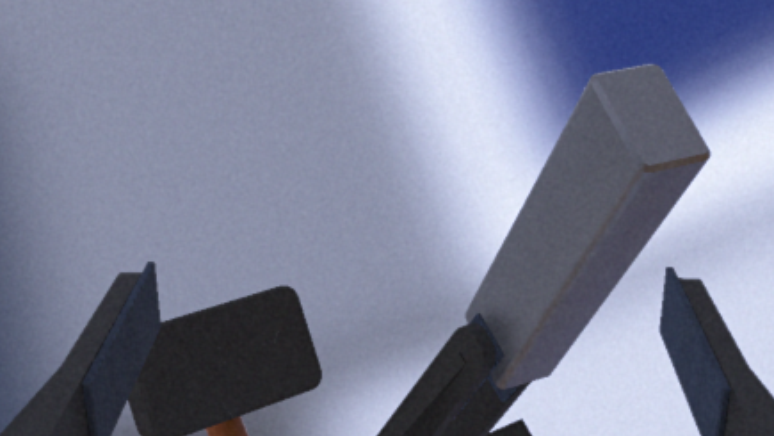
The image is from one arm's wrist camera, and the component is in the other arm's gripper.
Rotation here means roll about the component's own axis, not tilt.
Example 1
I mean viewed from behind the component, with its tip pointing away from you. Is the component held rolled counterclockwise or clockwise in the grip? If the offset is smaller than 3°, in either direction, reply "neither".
counterclockwise
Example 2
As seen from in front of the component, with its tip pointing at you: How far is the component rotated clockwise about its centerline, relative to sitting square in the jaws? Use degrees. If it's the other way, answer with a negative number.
7.6
